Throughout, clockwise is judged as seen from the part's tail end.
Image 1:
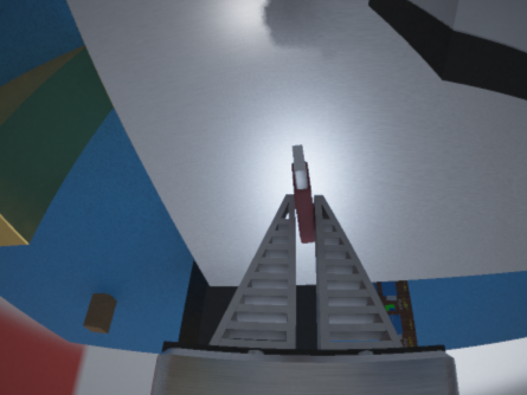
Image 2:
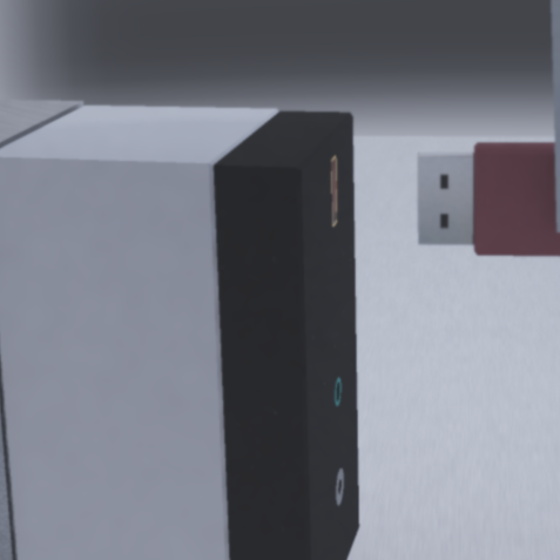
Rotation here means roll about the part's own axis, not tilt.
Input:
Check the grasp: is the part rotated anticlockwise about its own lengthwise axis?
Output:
No
